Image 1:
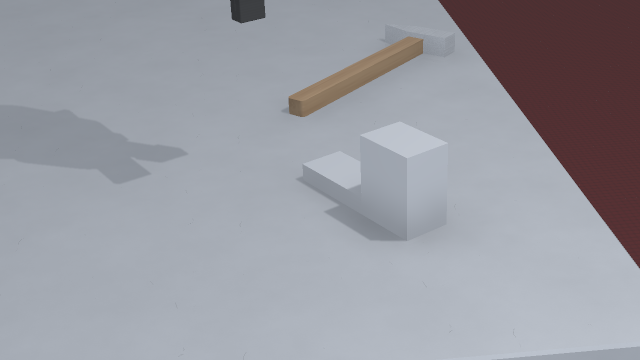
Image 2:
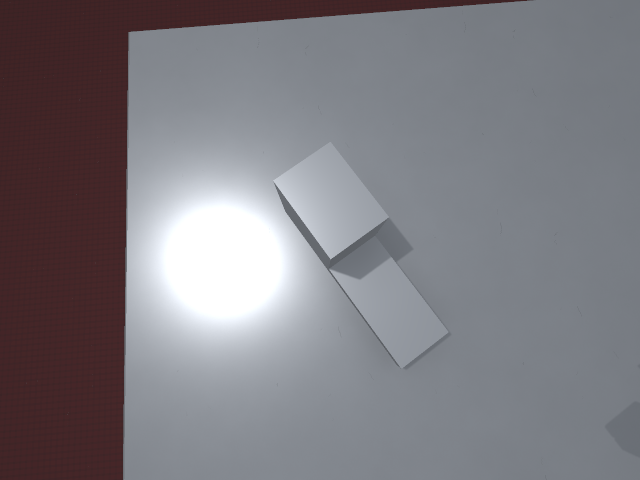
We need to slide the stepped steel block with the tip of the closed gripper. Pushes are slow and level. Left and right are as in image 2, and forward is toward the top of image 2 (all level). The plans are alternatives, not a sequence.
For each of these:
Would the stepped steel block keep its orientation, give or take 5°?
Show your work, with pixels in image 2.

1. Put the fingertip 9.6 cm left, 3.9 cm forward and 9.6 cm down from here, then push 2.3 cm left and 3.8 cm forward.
Center of mass: (343, 236)
Path: (355, 310) to (316, 246)
Looking along the push, its line passes 1.8 cm left of the center of mass.
Pushing on the left turns it clockwise.
Answer: No

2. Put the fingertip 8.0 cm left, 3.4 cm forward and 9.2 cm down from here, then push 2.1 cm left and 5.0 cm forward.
Center of mass: (343, 236)
Path: (383, 319) to (344, 233)
The line of the push goes through the center of mass.
That leaves almost no lever to turn it.
Answer: Yes

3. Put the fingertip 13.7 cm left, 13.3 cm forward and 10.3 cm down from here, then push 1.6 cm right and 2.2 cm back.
Center of mass: (343, 236)
Path: (287, 161) to (312, 194)
The line of the push goes through the center of mass.
That leaves almost no lever to turn it.
Answer: Yes

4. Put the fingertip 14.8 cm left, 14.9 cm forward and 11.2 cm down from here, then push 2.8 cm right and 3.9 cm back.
Center of mass: (343, 236)
Path: (273, 146) to (314, 201)
The line of the push goes through the center of mass.
That leaves almost no lever to turn it.
Answer: Yes

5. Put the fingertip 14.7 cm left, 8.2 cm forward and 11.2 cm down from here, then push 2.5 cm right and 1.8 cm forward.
Center of mass: (343, 236)
Path: (271, 241) to (310, 214)
Looking along the push, its line passes 2.6 cm left of the center of mass.
Pushing on the left turns it clockwise.
Answer: No
